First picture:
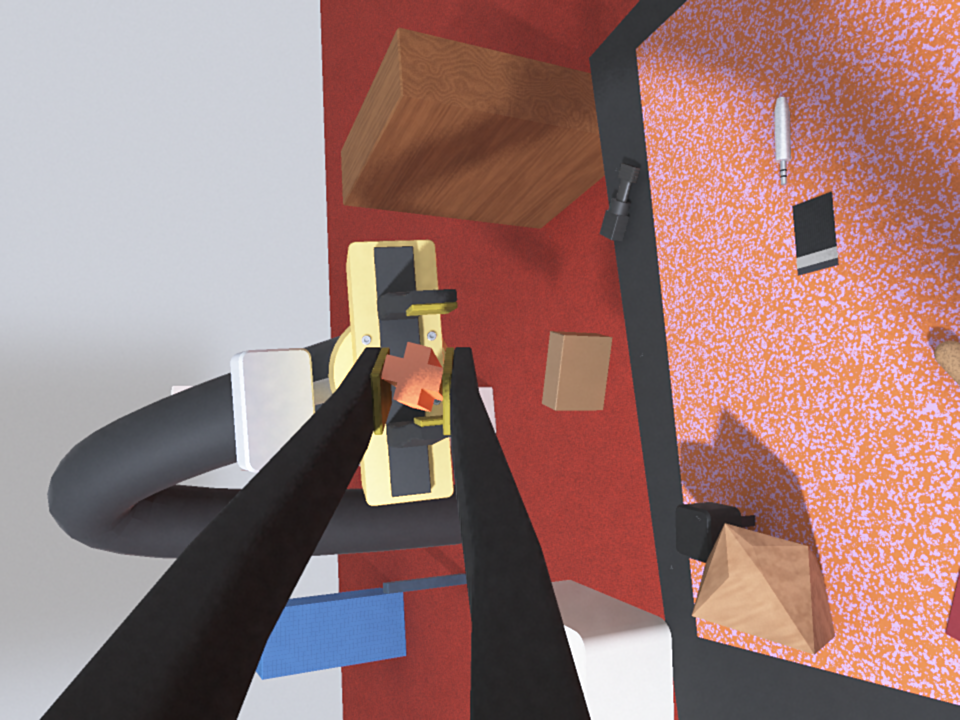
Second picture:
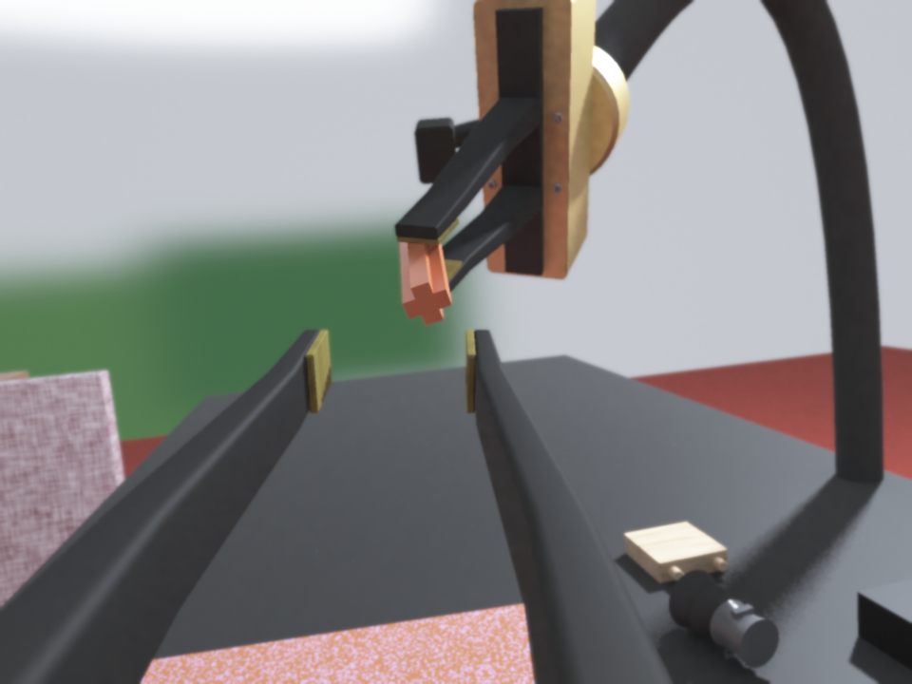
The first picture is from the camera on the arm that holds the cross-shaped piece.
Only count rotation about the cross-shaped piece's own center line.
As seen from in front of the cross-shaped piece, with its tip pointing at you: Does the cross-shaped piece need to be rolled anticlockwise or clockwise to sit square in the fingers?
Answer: Clockwise

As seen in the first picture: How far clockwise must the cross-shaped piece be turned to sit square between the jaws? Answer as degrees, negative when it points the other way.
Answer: -14

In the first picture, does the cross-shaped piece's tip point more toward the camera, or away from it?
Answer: Away
